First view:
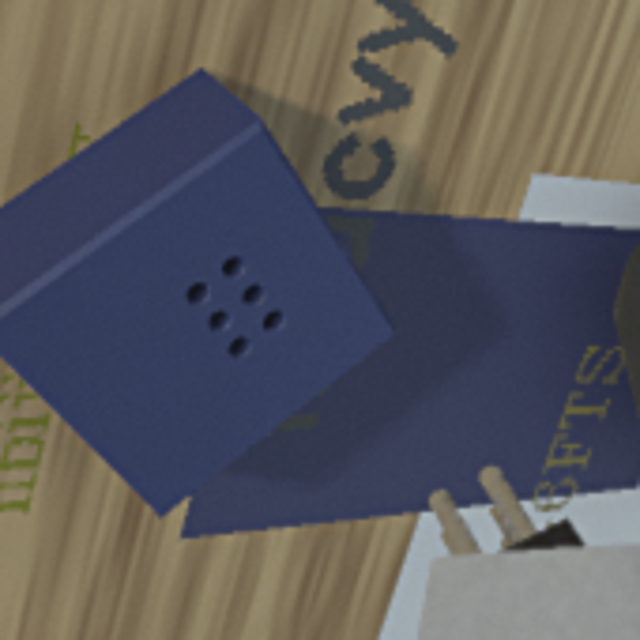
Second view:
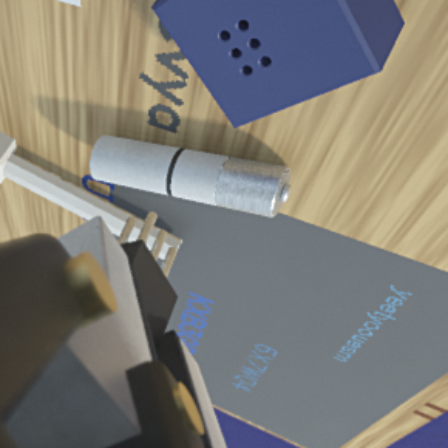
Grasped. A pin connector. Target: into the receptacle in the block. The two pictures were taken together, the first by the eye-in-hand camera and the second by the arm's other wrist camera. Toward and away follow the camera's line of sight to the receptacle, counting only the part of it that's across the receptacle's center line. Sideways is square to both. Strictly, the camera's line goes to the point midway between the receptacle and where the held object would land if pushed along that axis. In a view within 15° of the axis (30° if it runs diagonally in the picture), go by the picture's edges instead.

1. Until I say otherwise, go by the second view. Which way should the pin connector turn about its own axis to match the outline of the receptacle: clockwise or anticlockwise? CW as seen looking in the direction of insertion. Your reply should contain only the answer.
Anticlockwise

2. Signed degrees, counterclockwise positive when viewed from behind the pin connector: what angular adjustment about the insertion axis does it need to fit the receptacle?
+10

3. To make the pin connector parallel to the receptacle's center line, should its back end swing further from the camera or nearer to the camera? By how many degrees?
Further, 9°

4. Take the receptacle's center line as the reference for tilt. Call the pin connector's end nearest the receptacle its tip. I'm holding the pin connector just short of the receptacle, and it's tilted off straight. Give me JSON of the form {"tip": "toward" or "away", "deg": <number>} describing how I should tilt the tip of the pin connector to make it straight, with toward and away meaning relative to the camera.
{"tip": "toward", "deg": 9}

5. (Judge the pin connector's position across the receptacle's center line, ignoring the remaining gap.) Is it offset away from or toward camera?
Away

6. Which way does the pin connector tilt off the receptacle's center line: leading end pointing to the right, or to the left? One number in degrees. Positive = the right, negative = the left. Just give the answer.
-5

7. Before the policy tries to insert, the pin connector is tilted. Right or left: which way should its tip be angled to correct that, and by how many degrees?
Right, 5 degrees
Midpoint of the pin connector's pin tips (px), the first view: (475, 520)
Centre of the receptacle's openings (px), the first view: (237, 308)
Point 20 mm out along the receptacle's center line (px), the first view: (355, 433)
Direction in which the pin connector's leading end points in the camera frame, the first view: [-0.49, -0.57, 0.66]
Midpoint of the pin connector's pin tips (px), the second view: (152, 235)
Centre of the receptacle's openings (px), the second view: (244, 49)
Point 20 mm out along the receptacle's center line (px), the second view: (193, 135)
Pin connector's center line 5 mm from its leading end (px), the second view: (142, 259)
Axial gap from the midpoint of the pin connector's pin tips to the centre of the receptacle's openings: 3.7 cm
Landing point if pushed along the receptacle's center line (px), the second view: (248, 70)
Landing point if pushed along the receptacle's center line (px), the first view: (230, 269)

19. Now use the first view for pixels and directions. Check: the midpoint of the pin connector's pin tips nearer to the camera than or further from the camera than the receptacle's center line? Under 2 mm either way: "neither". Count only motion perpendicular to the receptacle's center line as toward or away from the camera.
Nearer

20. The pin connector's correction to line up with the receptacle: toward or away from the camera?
Away

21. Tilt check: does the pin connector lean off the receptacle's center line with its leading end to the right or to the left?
Right

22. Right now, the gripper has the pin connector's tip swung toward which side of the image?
Right
